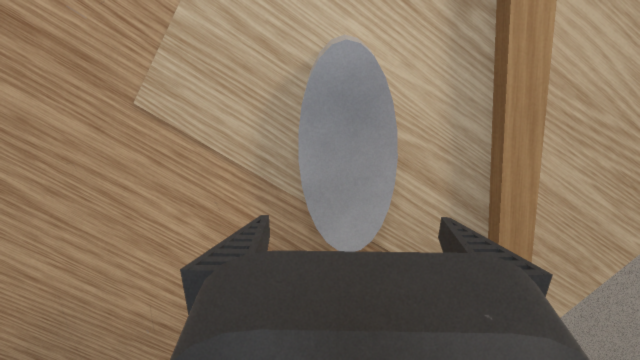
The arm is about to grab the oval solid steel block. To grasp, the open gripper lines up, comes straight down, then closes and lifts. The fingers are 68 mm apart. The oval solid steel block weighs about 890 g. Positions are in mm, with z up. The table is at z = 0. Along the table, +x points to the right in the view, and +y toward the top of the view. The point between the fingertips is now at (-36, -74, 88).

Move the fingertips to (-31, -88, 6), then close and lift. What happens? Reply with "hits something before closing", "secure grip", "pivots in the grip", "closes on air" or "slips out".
secure grip

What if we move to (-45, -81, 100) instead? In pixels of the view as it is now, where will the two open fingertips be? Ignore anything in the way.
(244, 258) and (423, 260)

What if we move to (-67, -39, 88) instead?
(178, 143) and (366, 145)

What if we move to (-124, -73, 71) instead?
(75, 203) and (229, 204)

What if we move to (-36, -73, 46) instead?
(280, 178) and (418, 180)

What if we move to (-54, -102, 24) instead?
(256, 206) and (374, 208)

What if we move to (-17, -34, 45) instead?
(318, 101) and (469, 102)

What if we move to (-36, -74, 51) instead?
(279, 184) and (420, 186)
